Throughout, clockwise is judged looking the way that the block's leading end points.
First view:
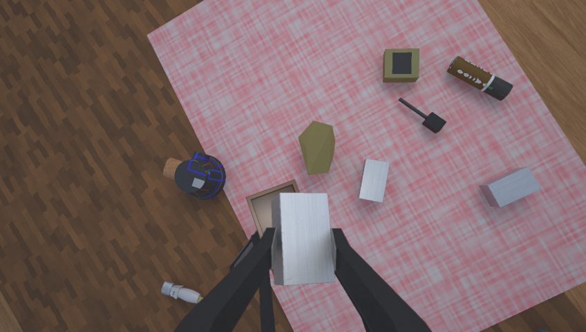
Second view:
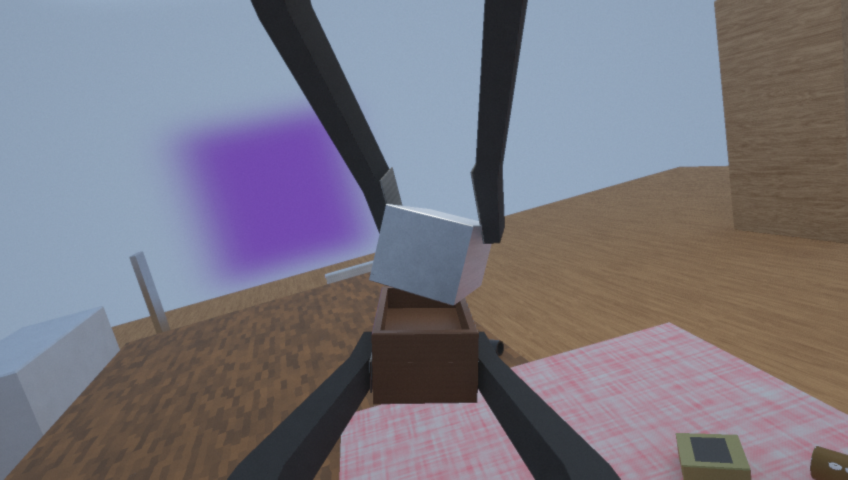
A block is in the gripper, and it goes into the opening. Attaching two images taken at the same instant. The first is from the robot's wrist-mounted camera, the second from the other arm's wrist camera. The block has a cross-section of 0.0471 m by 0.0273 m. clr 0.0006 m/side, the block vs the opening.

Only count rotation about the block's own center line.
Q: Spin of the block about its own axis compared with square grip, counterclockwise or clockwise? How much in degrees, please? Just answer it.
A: 4° counterclockwise
